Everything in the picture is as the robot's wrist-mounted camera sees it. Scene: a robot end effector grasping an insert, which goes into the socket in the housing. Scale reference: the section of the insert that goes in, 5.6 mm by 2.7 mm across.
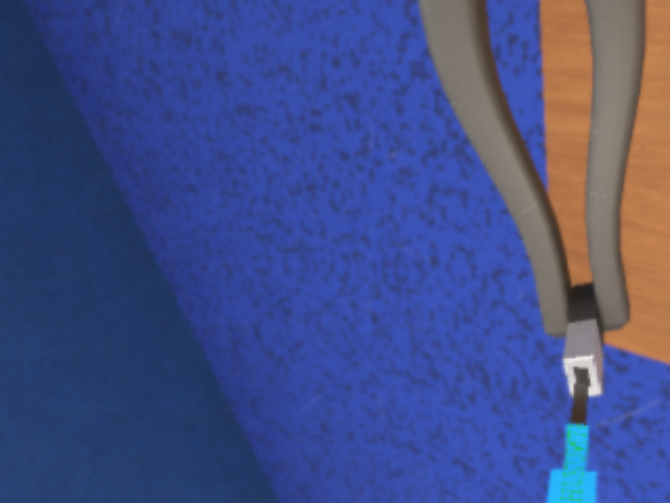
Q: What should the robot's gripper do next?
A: Turn the insert 12.3° anticlockwise, as seen from its rear end. Then slide it straight in.
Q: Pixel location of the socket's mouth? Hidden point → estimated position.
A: (582, 378)
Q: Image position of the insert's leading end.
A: (581, 394)
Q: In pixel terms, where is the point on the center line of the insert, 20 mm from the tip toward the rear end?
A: (575, 458)
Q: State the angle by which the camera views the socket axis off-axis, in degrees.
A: 31.3
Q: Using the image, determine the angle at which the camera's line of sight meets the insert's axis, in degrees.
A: 32.5
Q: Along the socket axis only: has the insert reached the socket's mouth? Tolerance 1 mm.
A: No
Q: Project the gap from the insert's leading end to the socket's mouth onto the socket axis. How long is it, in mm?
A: 6.0 mm
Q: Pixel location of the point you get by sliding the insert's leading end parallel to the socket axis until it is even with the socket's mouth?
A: (582, 378)
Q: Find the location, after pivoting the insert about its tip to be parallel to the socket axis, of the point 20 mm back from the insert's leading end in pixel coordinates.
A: (575, 458)
